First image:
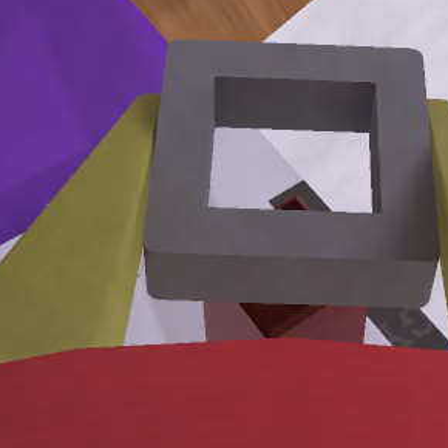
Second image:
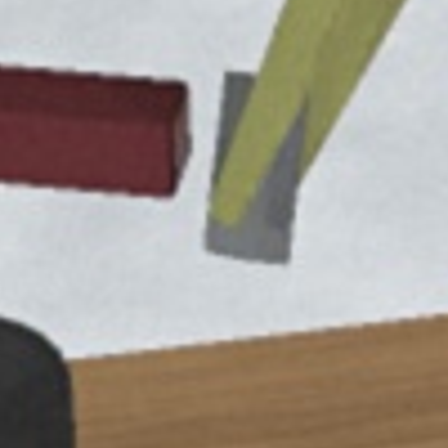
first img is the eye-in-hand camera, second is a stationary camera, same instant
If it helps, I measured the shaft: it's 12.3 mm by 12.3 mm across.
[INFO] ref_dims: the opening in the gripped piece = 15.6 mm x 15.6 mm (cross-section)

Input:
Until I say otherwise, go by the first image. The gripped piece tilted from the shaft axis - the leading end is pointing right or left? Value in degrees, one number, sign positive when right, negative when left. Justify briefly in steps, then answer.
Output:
Leading end at (290, 191)
10 mm back along its center line: (295, 123)
If it were straight, that would be at (291, 126)
The difference has a component of 3.3 px right
At about 11.04 px/mm, that's 3.3 / 11.04 = 0.3 mm
Its rear end leans asin(0.3 / 10) = 2° that way, so its leading end points left
Answer: -2

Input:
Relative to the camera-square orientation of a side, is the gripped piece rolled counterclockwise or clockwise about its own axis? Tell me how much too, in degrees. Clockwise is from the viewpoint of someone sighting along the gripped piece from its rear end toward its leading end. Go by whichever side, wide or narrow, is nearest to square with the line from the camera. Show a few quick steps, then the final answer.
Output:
Across its leading end, its midline runs from (159, 187) to (421, 196)
Square to the camera, that would run from (159, 183) to (421, 200)
So it's rolled about 2° counterclockwise
Answer: Counterclockwise, 2°

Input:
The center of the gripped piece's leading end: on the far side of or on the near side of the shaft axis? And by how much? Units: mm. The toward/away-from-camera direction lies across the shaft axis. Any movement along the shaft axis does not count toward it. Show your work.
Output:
The first image: leading end at (290, 191), shaft at (284, 260)
The second image: leading end at (231, 166), shaft at (183, 140)
Let g be the gap along the axis, d the offset away from the first image's camera, and s the offset to the right in the first image
s ≈ 0.5 mm
In the first image it looks 6.6 mm out along the axis: 0.54 g + 0.84 d = 6.6
In the second image it looks 7.0 mm out along the axis: 0.98 g - 0.01 d - 0.19 s = 7.0
Solving: g = 7.3 mm, d = 3.2 mm
Answer: Far side, 3.2 mm

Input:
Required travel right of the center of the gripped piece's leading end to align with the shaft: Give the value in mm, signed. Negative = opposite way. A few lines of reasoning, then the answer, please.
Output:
Leading end at (290, 191), shaft at (284, 260)
Gap along the axis ≈ 7.3 mm
Pushed straight on, it lands at (290, 234)
Its miss has a component of 5.4 px right
Scale that way ≈ 9.98 px/mm
Offset = 5.4 / 9.98 = 0.5 mm
Answer: -0.5
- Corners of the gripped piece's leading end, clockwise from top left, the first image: (170, 89), (413, 99), (430, 310), (145, 301)
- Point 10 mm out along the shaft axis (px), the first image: (284, 202)
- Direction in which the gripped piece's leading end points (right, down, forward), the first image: [-0.05, 0.71, 0.70]
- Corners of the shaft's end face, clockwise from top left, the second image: (189, 87), (192, 151), (177, 193), (174, 128)
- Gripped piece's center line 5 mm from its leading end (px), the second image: (265, 170)
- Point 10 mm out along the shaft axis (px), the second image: (252, 146)
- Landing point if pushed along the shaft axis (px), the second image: (180, 162)

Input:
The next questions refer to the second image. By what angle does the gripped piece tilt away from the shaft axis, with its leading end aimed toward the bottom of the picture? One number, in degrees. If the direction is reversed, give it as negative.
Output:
-2

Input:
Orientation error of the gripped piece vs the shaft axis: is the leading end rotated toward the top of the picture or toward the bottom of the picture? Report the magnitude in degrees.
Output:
Up, 2°
